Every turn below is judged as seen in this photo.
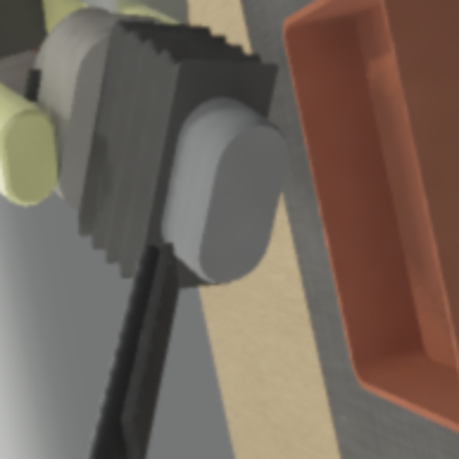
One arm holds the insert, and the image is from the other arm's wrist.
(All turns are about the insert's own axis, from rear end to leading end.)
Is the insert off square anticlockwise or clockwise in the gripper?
clockwise
